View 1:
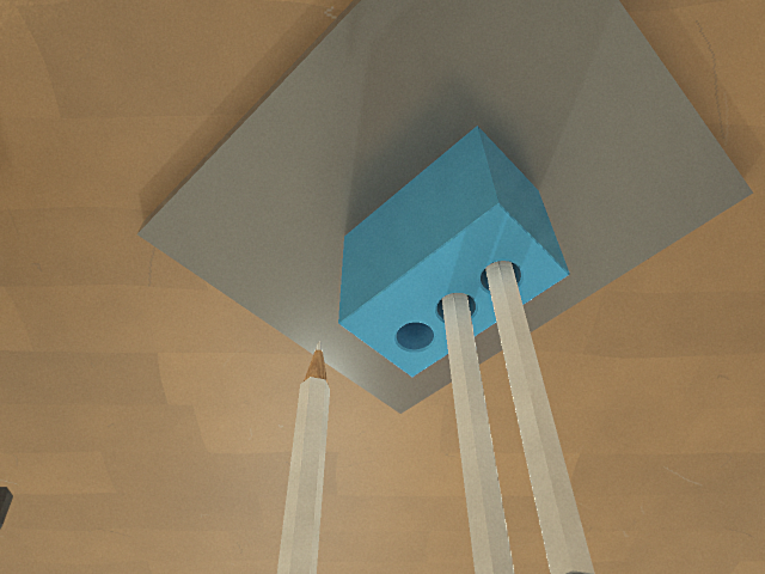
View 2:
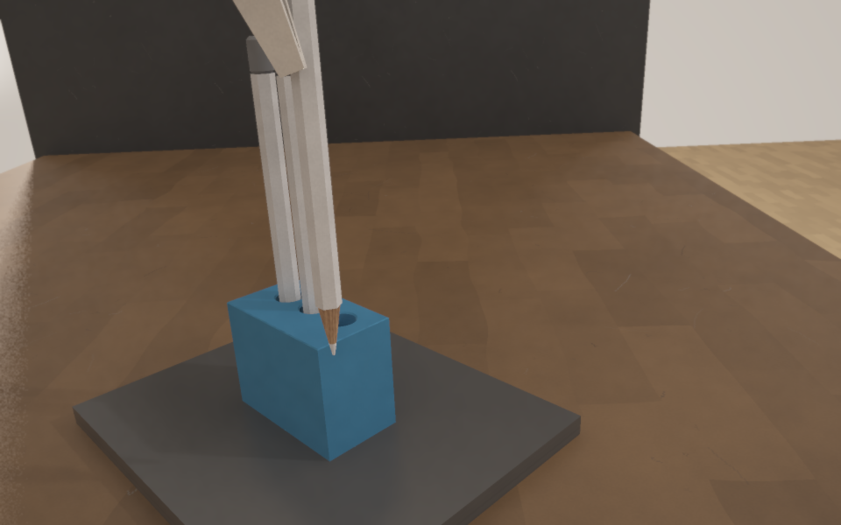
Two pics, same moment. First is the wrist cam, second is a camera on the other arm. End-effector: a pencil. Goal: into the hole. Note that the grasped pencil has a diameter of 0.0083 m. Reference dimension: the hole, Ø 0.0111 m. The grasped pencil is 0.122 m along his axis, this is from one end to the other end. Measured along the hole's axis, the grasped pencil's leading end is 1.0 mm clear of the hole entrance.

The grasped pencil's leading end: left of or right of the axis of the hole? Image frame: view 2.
Left
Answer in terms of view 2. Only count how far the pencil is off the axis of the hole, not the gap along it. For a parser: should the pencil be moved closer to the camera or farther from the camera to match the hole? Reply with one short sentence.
It should be moved farther from the camera.
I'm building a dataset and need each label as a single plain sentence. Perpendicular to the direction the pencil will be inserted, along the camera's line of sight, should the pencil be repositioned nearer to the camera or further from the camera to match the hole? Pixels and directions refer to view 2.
It should be repositioned further from the camera.
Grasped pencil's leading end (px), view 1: x=319, y=342
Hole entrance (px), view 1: x=415, y=337
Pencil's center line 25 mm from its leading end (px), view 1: x=313, y=408
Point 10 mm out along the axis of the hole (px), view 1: x=416, y=362
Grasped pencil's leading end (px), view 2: x=333, y=354
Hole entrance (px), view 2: x=340, y=319
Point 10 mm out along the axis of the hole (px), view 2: x=338, y=293
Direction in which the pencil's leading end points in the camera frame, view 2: [0.04, 0.93, 0.36]
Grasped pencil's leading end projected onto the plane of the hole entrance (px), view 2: x=334, y=357
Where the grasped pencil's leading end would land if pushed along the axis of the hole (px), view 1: x=319, y=339
